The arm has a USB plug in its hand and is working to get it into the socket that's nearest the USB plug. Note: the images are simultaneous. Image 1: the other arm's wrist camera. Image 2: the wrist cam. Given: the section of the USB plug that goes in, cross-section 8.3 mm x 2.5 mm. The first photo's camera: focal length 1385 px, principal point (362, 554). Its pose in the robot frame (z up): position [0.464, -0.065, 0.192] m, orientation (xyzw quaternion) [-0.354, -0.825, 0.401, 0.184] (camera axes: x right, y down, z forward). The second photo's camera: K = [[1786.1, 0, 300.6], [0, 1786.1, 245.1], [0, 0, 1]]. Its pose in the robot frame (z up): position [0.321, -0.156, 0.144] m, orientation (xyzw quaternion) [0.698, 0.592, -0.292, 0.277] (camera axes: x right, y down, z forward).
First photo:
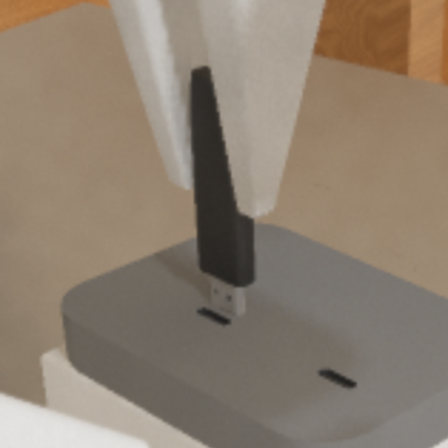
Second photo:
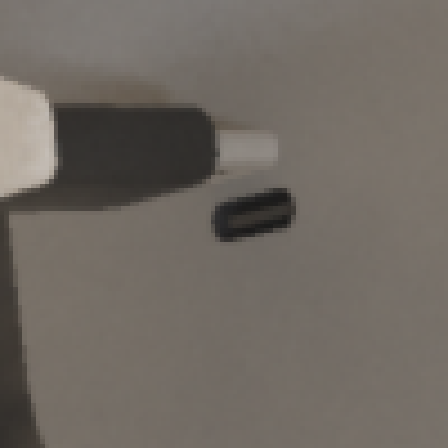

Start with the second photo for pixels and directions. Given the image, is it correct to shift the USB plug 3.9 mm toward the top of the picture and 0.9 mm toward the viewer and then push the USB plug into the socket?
No. That move goes the wrong way. Move the USB plug 3.9 mm toward the bottom of the picture and 0.9 mm toward the viewer. Then slide it straight in.
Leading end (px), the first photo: (228, 308)
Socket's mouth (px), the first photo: (213, 316)
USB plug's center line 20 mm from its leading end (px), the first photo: (224, 209)
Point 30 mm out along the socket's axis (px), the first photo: (206, 164)
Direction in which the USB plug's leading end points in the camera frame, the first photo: [-0.02, 0.79, 0.61]
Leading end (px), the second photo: (240, 157)
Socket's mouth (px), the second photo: (252, 215)
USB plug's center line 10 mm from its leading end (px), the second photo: (120, 159)
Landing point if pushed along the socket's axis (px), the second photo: (242, 157)
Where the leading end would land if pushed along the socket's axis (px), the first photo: (228, 309)

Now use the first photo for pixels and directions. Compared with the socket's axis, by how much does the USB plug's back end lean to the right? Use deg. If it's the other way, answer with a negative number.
0
